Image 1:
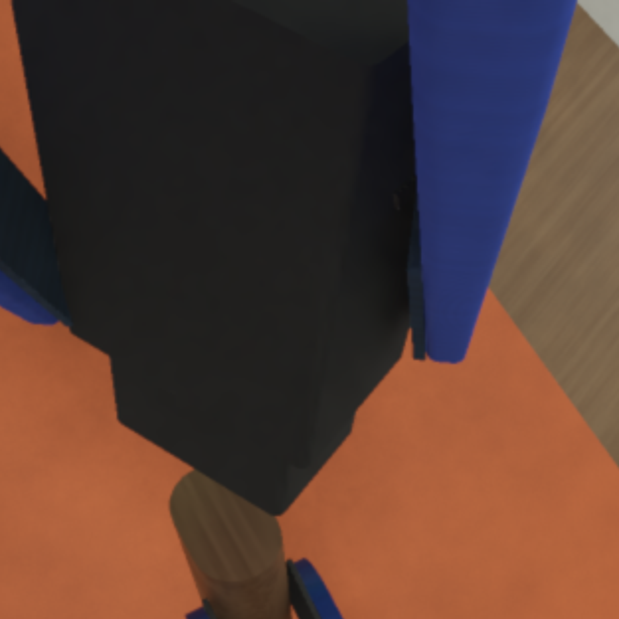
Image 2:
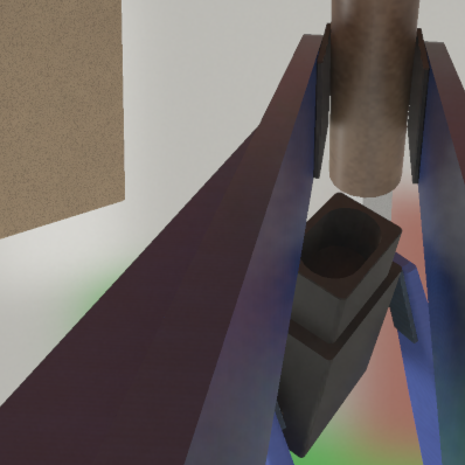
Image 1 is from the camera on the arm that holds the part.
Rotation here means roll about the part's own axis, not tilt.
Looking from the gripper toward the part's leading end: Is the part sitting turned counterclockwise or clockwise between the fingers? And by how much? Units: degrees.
22.9° clockwise

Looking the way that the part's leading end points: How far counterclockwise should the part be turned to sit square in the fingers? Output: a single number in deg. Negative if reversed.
+22.9
